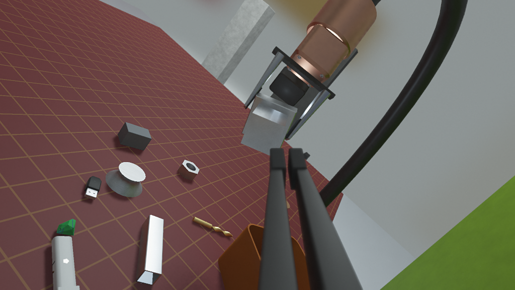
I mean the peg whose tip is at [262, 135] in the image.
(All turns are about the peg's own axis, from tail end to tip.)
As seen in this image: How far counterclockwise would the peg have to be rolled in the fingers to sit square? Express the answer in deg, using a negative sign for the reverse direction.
-16

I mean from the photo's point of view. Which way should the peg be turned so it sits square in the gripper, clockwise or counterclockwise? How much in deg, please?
Clockwise, 16 degrees

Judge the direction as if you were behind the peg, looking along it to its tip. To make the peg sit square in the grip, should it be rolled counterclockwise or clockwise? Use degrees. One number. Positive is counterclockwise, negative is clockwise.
16
